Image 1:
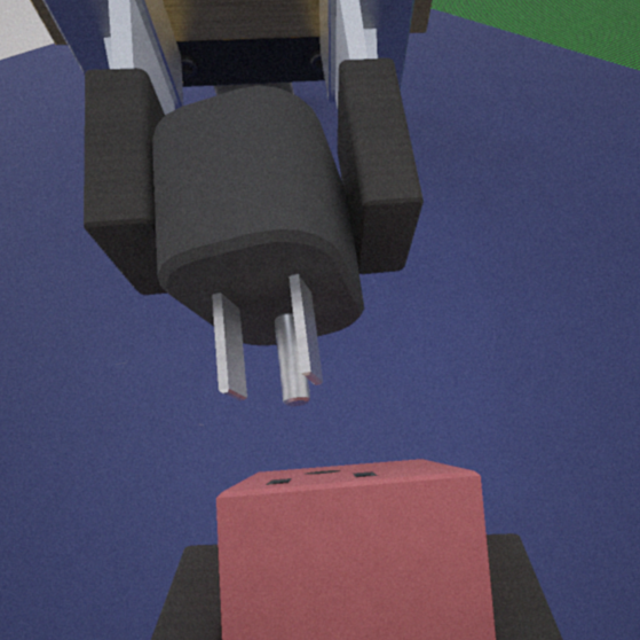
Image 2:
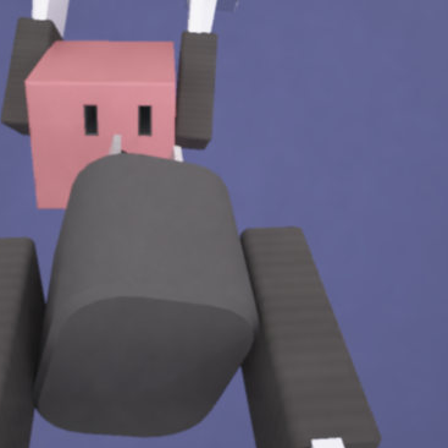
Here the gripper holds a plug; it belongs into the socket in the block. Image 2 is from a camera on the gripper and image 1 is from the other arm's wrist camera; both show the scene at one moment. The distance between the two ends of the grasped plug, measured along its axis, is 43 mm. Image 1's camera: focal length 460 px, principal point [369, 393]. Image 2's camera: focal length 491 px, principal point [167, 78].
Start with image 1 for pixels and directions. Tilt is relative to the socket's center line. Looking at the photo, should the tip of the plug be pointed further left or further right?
It should be pointed further left.
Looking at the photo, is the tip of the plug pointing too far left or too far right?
It's pointing too far right.
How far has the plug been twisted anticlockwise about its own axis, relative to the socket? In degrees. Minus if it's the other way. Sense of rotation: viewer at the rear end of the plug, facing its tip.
-16
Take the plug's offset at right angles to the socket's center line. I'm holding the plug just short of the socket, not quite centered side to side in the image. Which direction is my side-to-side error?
Leftward.
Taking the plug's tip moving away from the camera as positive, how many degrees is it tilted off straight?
-11°
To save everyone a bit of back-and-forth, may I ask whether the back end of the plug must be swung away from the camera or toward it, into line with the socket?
Toward
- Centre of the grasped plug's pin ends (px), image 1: [285, 396]
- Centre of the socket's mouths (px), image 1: [322, 475]
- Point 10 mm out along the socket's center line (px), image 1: [318, 413]
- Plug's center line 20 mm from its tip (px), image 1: [273, 285]
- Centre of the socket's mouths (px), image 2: [118, 140]
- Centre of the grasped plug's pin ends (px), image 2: [137, 169]
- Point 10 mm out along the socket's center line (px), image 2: [114, 161]
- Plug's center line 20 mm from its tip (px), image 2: [138, 244]
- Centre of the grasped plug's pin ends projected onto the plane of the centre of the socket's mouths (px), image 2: [140, 140]
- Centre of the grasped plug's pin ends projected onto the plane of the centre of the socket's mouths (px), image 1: [289, 477]
